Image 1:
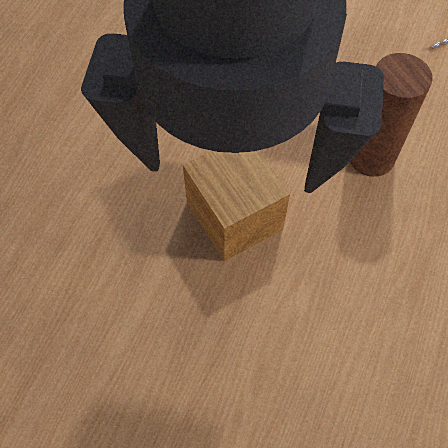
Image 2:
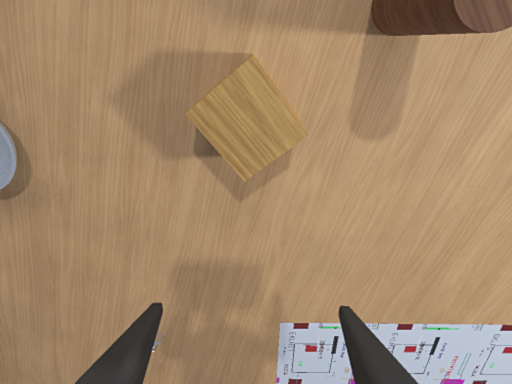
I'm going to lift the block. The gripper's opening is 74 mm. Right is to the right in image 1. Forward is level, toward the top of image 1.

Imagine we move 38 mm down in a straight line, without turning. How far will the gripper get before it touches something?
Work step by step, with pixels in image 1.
Path of the gripper's tip: (231, 177) to (230, 212)
Height above the table: 146 mm to 108 mm
Nothing is in the way.
Answer: All the way
